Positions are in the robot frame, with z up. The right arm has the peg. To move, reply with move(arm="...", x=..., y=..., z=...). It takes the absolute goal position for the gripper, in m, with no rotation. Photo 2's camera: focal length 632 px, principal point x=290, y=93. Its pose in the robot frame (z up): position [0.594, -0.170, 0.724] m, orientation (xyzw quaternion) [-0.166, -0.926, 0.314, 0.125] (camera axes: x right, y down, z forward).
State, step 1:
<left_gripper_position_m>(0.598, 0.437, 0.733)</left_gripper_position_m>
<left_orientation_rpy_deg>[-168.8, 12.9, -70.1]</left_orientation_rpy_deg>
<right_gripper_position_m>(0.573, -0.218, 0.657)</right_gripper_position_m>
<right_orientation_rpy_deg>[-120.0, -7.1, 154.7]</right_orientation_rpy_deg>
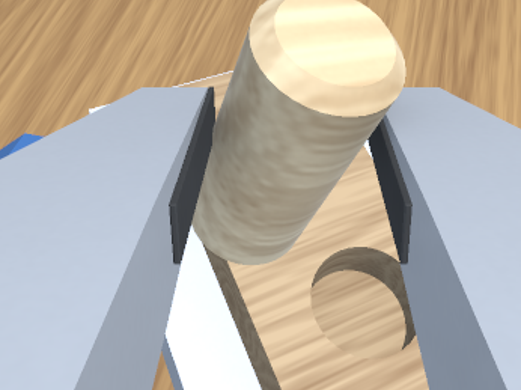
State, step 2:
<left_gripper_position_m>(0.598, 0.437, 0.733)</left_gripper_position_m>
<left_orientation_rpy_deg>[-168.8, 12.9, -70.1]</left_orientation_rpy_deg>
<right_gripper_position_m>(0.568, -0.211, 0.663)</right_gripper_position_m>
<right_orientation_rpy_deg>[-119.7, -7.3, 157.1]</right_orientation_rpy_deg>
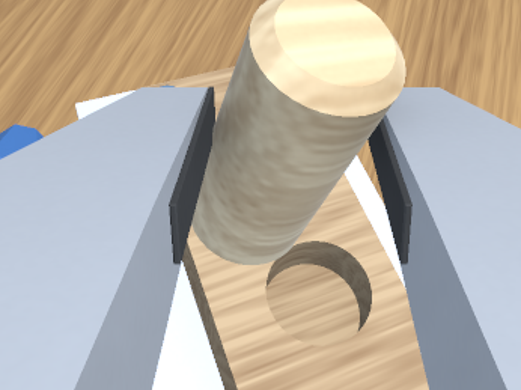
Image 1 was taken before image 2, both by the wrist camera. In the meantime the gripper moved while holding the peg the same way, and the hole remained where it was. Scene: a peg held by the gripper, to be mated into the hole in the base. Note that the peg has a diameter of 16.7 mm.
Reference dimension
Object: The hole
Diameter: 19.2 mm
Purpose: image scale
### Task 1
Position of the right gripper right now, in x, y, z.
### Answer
(0.568, -0.211, 0.663)

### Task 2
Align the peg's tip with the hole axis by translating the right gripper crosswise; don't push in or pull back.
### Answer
move(arm="right", x=0.554, y=-0.205, z=0.663)

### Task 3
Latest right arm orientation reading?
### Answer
[-119.7, -7.3, 157.1]

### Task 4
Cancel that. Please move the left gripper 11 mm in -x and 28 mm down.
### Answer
move(arm="left", x=0.587, y=0.437, z=0.705)
